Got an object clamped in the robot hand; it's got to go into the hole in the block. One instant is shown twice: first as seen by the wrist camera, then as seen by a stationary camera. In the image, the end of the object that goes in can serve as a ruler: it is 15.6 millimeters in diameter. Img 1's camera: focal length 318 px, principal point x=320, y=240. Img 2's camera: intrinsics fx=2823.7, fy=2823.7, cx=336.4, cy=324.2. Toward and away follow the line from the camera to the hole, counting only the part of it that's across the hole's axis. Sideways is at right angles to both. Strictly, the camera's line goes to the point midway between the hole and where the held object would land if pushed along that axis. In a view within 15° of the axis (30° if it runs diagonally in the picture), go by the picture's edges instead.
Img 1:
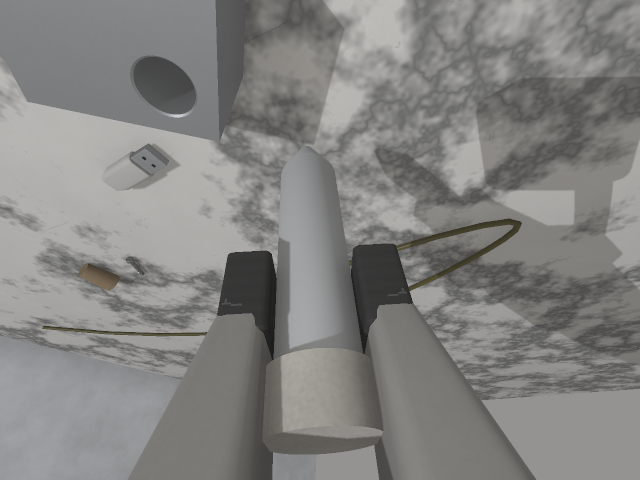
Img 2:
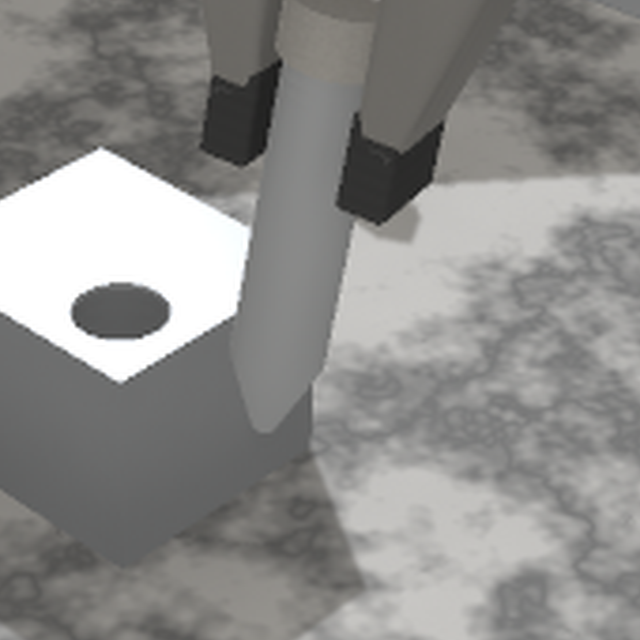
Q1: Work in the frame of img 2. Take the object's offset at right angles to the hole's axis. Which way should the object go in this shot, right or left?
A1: It should go left.

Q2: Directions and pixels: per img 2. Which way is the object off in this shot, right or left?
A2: It's off to the right.

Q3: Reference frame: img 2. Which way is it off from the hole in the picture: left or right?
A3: Right

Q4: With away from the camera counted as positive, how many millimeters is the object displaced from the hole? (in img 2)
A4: -36.0 mm

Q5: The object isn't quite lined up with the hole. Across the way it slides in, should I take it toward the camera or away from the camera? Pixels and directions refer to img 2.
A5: away

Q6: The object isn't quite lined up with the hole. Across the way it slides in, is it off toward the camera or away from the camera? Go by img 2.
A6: toward

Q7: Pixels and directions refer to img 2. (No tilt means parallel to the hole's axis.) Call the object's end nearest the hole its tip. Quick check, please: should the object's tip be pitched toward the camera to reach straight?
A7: No

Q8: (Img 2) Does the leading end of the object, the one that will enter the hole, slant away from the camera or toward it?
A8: toward

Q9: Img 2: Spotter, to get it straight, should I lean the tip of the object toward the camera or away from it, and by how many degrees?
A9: Away from the camera, 3°

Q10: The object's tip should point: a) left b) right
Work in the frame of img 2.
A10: b

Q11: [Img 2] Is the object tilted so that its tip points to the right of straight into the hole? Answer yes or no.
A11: no

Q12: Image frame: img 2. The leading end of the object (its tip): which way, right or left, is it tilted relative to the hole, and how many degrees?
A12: Left, 8°
